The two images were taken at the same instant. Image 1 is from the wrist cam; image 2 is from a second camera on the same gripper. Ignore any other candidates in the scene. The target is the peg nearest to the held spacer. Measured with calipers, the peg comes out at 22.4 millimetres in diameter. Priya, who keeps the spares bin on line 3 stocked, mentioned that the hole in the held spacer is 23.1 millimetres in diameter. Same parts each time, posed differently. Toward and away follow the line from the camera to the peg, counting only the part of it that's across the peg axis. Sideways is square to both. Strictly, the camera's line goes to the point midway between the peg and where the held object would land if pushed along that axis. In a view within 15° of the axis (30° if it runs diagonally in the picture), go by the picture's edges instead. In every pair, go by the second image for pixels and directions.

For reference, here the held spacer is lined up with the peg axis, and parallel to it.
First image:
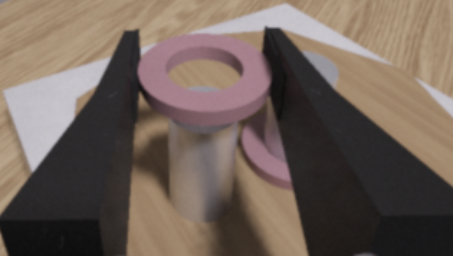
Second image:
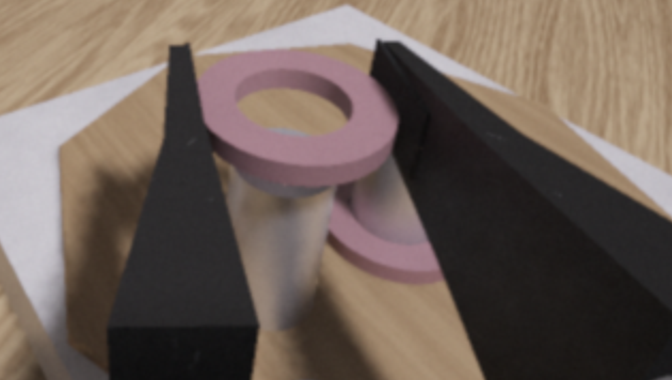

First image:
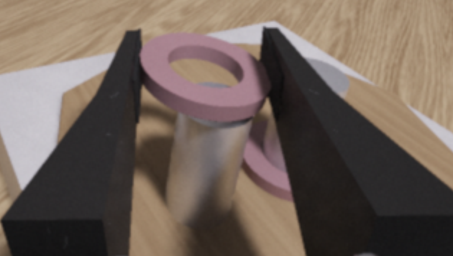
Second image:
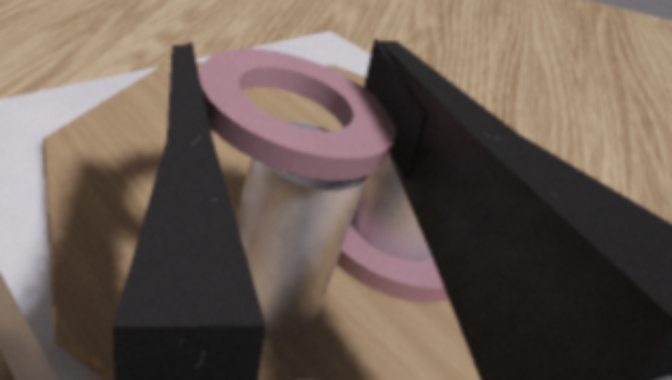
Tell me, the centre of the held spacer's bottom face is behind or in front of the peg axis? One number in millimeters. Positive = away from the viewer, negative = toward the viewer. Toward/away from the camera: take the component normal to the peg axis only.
2.6
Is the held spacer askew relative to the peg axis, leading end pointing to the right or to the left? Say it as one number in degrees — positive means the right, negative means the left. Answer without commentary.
-4
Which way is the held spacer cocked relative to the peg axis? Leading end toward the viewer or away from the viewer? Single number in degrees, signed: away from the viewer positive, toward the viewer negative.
-2
